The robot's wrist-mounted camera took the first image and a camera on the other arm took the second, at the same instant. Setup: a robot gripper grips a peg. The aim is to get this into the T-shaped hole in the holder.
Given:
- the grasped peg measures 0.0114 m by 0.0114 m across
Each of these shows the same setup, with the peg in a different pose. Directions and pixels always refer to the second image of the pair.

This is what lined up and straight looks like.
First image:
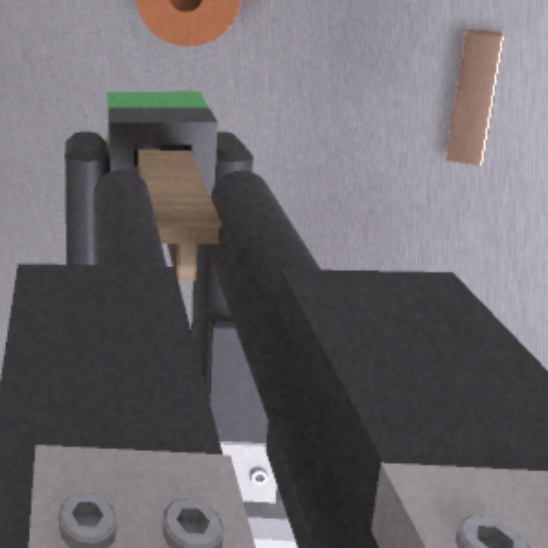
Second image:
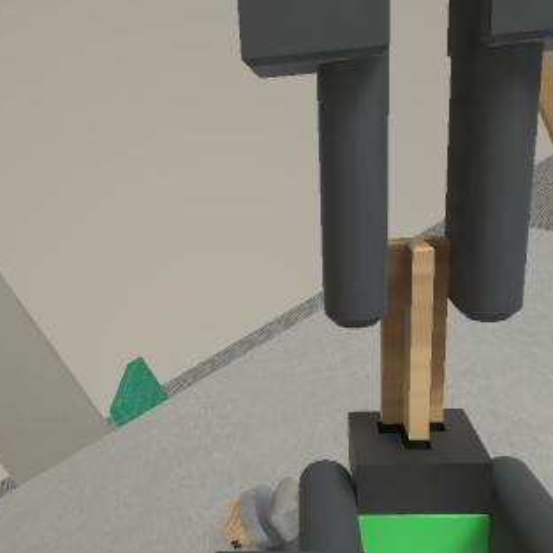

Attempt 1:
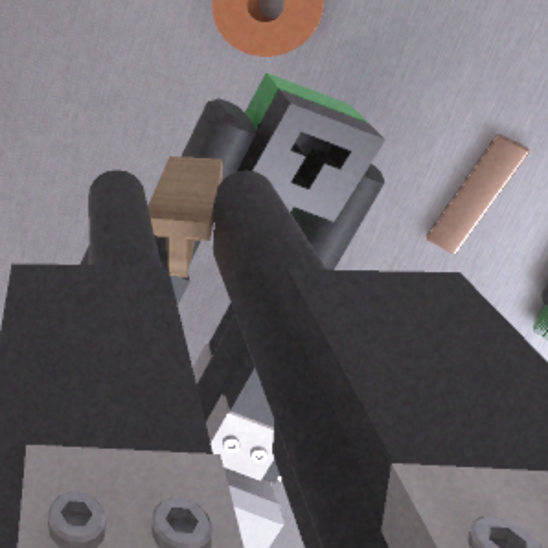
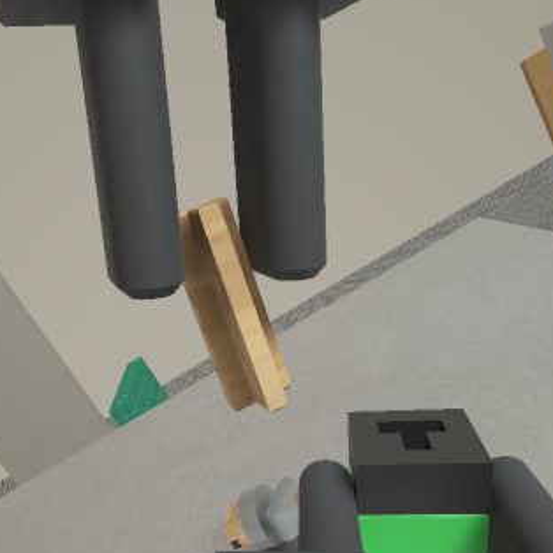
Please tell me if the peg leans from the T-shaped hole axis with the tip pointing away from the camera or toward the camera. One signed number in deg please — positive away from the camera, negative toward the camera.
0
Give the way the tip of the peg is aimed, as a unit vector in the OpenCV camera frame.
[0.33, 0.89, 0.30]

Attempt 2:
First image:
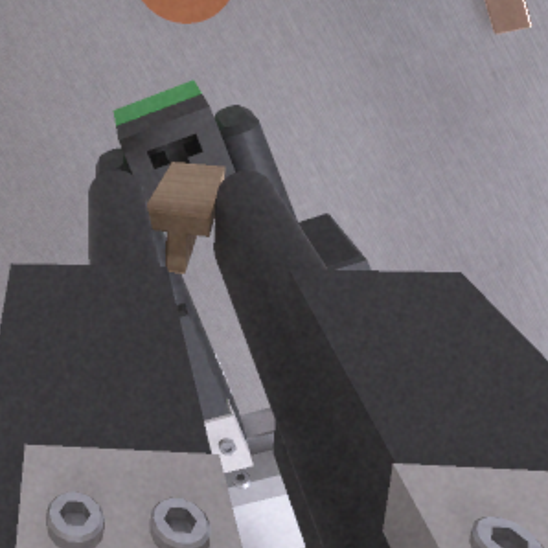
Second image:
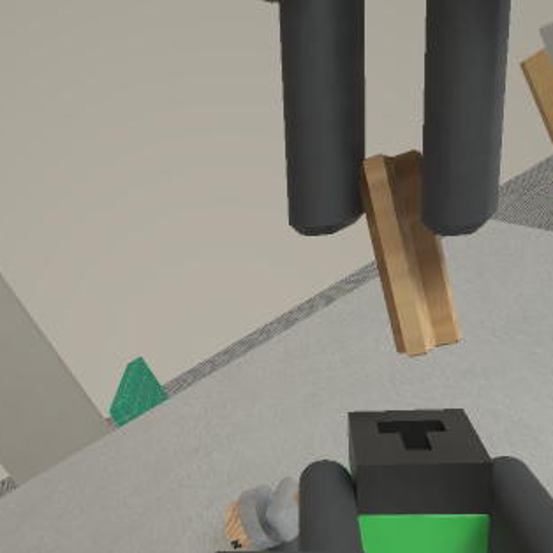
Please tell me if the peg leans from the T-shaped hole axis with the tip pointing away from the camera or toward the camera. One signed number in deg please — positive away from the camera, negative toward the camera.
-12
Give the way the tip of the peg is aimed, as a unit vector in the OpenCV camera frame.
[0.25, 0.96, 0.10]

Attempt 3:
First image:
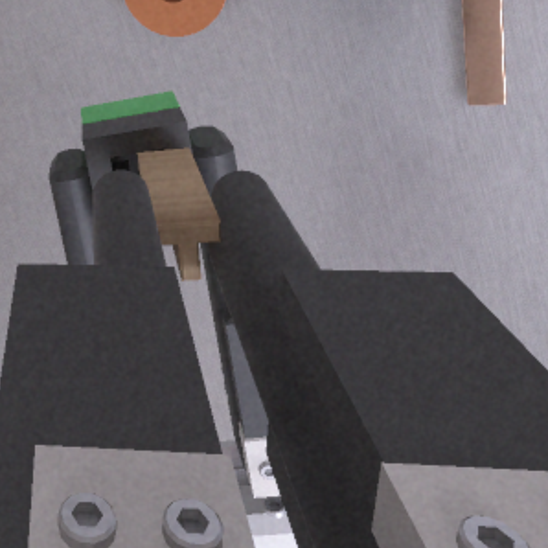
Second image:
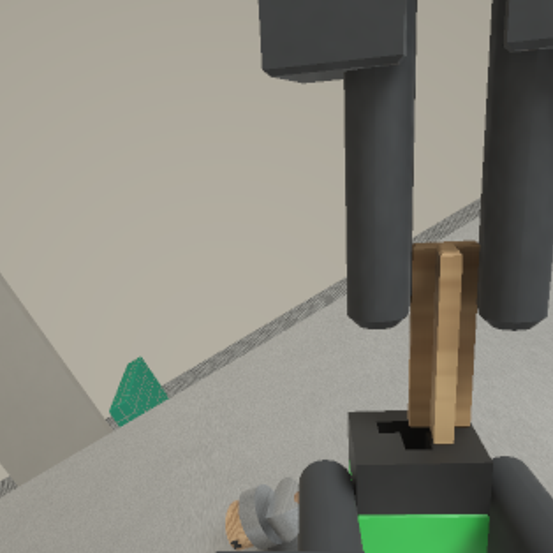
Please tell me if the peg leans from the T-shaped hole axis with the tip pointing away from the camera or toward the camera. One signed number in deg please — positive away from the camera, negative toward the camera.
0
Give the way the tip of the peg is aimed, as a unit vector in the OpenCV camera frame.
[0.08, 0.93, 0.35]

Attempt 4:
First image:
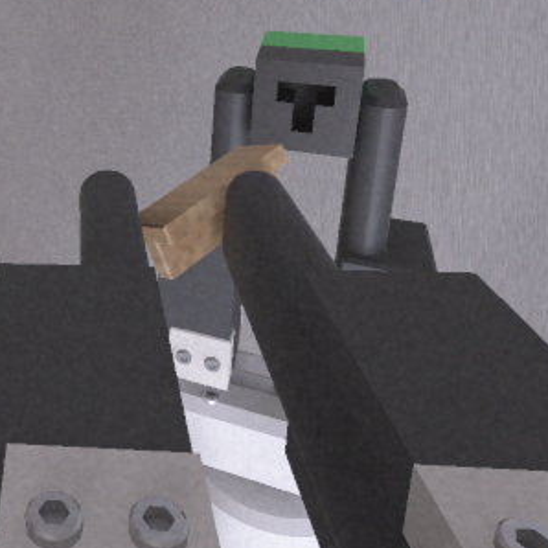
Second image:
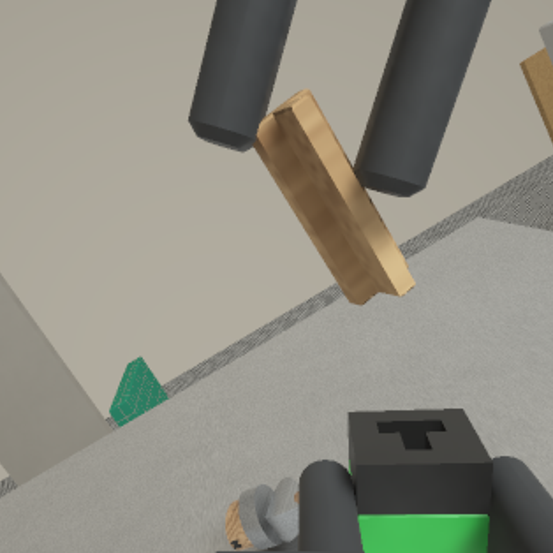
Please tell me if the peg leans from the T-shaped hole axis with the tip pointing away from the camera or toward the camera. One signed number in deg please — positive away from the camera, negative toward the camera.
13
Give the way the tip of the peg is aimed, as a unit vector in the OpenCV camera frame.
[0.55, 0.75, 0.37]

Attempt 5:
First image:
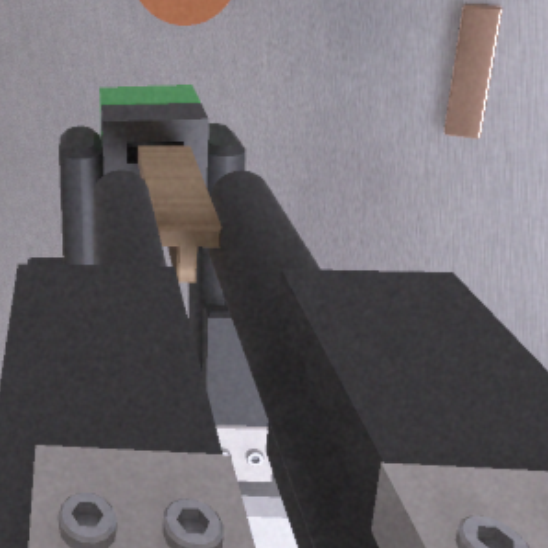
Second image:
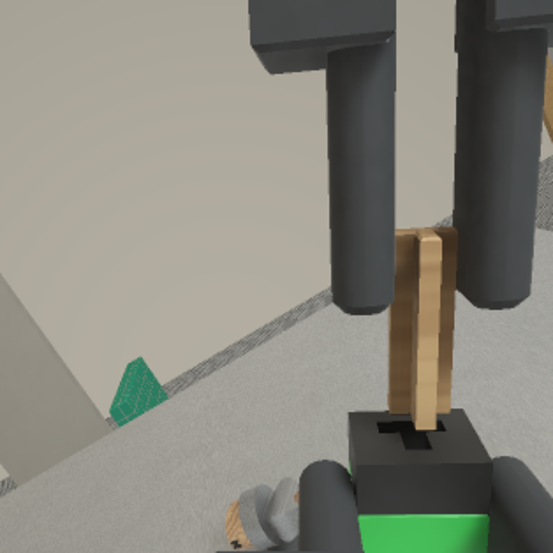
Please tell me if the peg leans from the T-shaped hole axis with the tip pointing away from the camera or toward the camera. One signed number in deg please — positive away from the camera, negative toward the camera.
0
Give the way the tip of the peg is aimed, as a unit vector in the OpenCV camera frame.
[0.08, 0.93, 0.35]
